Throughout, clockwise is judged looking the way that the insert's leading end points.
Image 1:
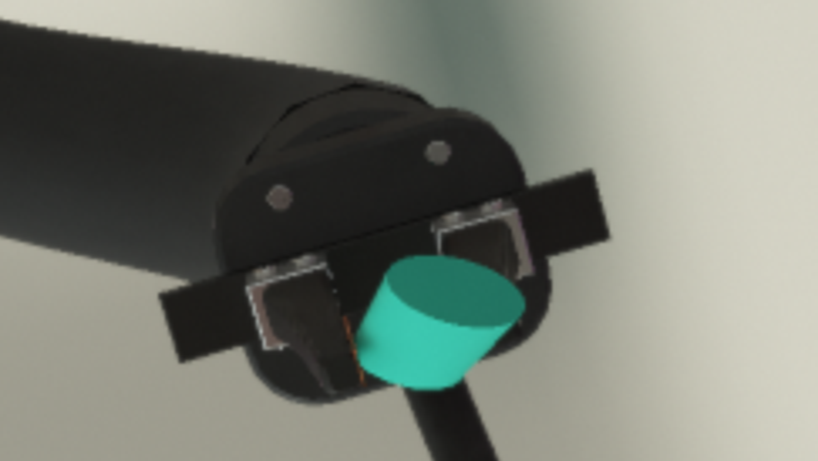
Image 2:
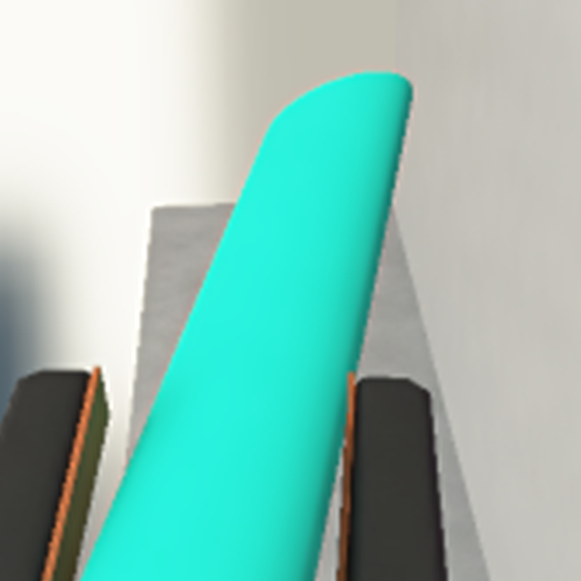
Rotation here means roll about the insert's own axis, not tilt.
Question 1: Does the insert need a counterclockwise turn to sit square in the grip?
no
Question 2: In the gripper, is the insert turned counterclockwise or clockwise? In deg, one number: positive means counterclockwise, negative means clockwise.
+30
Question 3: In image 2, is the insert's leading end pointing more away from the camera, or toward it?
away
